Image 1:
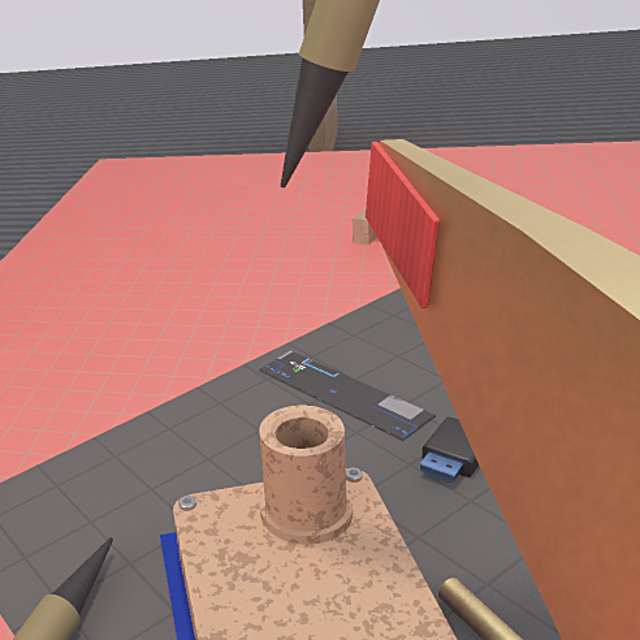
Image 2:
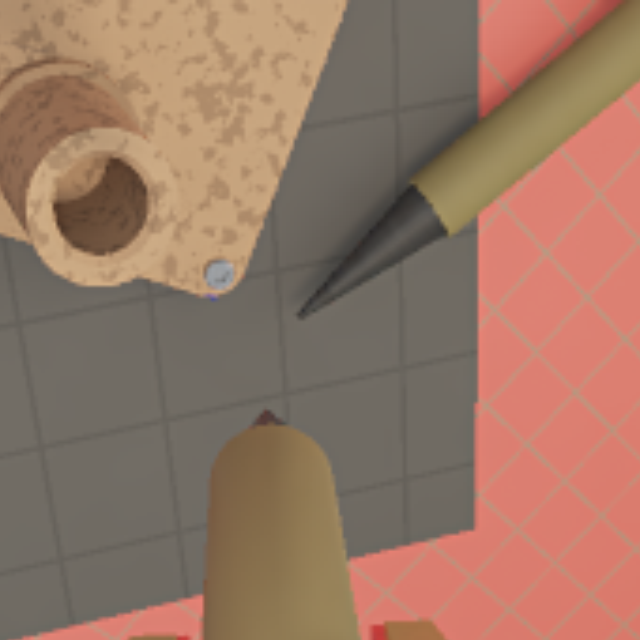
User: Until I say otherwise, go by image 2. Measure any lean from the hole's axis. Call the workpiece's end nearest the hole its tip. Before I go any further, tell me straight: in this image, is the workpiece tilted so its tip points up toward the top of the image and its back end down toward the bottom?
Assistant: No
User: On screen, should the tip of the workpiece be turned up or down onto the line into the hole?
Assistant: up
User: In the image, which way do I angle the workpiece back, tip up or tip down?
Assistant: Tip up
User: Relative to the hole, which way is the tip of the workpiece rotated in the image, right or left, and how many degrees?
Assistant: Right, 17 degrees
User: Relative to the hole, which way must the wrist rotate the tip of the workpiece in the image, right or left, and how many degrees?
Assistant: Left, 17 degrees
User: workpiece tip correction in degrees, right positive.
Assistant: -17
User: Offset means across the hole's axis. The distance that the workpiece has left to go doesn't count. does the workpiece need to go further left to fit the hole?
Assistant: yes
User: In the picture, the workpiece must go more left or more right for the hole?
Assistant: More left
